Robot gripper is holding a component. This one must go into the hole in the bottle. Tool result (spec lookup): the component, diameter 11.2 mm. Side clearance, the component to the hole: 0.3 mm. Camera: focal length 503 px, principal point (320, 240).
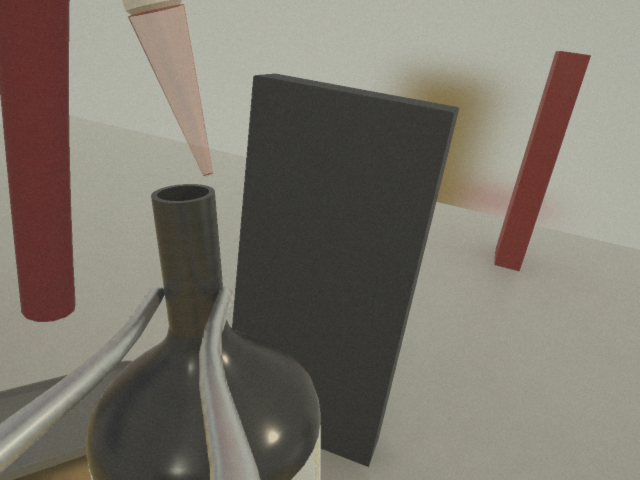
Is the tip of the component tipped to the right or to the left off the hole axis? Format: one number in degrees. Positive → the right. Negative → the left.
12
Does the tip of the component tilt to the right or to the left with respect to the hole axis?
Right
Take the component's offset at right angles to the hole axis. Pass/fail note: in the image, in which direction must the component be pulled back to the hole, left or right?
Left
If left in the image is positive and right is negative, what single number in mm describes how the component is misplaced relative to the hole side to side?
-6 mm
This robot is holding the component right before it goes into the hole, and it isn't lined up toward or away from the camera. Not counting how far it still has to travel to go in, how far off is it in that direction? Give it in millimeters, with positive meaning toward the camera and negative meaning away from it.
+5 mm
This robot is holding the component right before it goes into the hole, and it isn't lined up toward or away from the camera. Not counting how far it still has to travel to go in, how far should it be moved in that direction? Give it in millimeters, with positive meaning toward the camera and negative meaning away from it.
-5 mm
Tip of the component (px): (208, 174)
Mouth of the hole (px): (183, 192)
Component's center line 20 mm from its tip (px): (179, 84)
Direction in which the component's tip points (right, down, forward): [0.20, 0.89, 0.42]
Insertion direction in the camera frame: [0.00, 0.92, 0.39]
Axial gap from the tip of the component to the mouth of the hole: 0.005 m
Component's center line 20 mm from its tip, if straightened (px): (199, 81)
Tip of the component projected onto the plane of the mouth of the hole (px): (210, 197)
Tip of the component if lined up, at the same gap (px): (180, 171)
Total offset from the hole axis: 0.008 m
